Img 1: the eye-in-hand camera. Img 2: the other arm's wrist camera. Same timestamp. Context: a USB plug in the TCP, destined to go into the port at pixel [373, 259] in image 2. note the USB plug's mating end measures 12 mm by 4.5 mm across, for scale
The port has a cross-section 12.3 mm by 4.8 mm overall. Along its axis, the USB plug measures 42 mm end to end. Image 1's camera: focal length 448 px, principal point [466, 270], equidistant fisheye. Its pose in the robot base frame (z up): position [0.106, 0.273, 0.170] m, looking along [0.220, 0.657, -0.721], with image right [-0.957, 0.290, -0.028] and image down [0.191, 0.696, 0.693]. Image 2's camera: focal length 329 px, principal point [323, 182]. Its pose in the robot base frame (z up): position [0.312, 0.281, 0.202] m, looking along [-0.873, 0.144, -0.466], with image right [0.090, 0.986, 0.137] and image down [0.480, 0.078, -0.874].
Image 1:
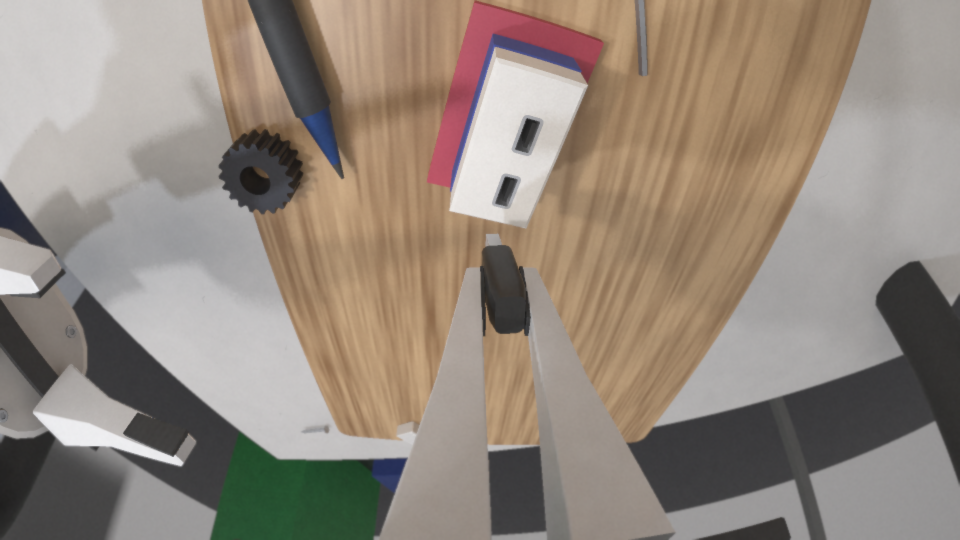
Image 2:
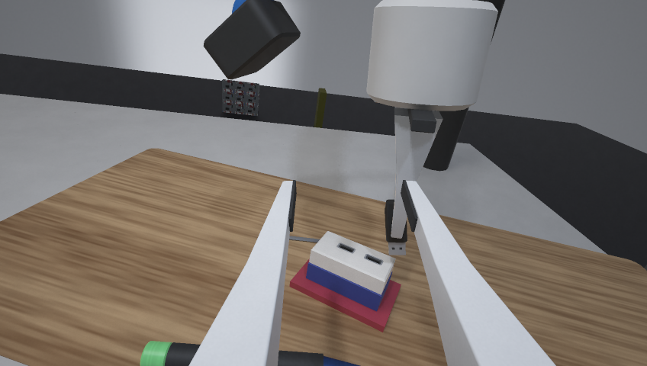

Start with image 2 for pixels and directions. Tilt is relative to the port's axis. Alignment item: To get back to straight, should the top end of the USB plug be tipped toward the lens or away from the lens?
The top end should be tipped 3° toward the lens.
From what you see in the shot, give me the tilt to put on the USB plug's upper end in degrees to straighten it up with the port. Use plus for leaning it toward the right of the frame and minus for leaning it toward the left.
16°
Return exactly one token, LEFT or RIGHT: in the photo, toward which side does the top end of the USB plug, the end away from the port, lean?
LEFT
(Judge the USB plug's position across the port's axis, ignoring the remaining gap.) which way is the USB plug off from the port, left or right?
right
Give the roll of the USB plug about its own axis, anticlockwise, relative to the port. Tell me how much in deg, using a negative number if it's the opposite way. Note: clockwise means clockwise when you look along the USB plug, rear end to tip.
15
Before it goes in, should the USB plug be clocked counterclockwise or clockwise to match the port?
clockwise
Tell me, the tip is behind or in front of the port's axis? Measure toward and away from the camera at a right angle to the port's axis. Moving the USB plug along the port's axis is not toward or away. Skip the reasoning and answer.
In front
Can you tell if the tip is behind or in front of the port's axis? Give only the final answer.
In front
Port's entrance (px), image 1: [506, 191]
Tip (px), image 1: [491, 249]
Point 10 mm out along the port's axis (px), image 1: [507, 208]
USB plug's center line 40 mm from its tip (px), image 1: [509, 312]
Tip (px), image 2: [397, 253]
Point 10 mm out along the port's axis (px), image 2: [376, 249]
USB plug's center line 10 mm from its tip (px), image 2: [396, 241]
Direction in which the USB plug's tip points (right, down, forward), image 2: [0.11, 0.94, 0.33]
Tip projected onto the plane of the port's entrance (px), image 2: [392, 268]
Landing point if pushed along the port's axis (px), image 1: [491, 224]
